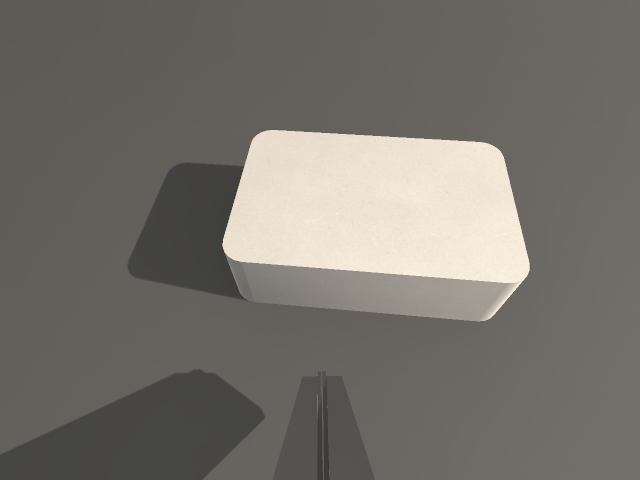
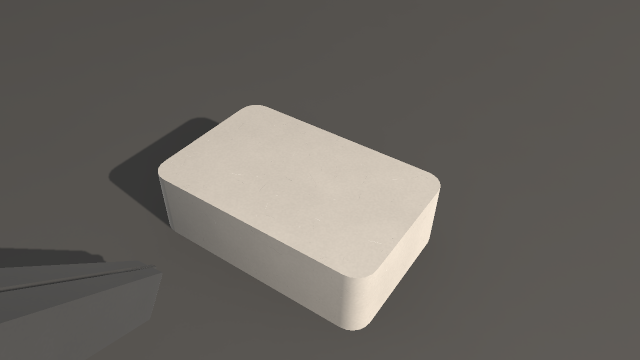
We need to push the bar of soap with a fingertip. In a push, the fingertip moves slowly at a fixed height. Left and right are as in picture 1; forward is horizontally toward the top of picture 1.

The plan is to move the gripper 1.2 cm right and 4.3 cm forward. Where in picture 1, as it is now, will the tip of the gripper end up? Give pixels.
[363, 238]

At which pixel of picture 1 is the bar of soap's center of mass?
[370, 220]

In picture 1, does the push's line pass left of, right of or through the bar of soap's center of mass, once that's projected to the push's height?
Through it

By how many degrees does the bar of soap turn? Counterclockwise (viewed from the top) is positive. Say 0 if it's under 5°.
0
